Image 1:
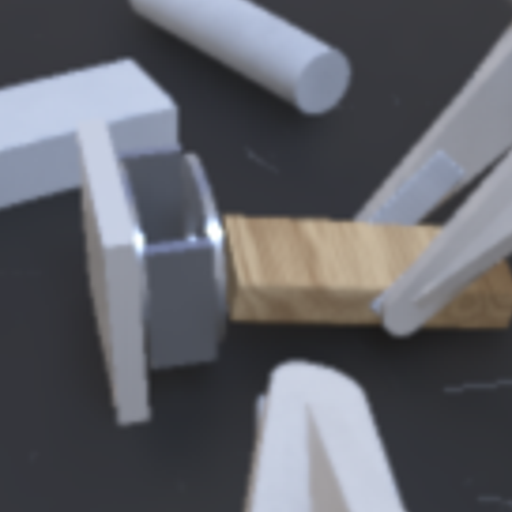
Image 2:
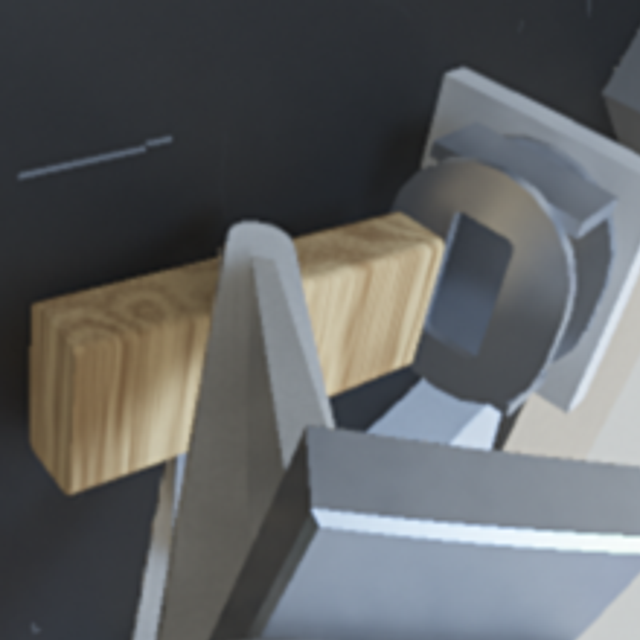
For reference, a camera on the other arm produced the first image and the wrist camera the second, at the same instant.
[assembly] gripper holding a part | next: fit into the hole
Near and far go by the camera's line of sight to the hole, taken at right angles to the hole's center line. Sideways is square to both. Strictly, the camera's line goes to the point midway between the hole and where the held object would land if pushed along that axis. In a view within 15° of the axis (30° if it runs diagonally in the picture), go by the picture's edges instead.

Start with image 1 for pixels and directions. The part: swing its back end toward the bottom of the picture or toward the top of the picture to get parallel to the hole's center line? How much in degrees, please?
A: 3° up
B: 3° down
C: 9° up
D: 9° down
C
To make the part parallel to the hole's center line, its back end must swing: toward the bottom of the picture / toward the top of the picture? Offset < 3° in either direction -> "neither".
Up
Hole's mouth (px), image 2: [465, 288]
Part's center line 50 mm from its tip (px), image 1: [438, 275]
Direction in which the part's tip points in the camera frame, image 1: [-0.96, 0.01, -0.28]
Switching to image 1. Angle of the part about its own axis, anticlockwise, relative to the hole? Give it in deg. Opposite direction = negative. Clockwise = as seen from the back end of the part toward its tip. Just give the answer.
3
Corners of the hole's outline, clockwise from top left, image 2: [456, 208], [516, 243], [473, 363], [420, 328]
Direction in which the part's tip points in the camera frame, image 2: [0.75, -0.16, 0.64]
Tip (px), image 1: [227, 267]
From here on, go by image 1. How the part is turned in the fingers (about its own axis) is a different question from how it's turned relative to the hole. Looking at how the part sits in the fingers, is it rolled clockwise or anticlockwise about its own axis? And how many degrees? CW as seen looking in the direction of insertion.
Anticlockwise, 10°
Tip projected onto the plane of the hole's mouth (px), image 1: [203, 270]
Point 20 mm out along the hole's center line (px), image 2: [393, 335]
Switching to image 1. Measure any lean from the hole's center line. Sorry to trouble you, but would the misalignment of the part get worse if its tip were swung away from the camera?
No
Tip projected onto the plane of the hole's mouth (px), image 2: [421, 278]
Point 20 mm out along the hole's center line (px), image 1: [295, 236]
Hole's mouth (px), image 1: [205, 246]
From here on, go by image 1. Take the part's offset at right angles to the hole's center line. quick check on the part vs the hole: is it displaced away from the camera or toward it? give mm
away from the camera, 7.6 mm
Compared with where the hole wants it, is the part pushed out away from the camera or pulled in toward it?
Pushed out
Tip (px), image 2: [402, 289]
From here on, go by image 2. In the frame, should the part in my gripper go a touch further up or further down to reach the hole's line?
down
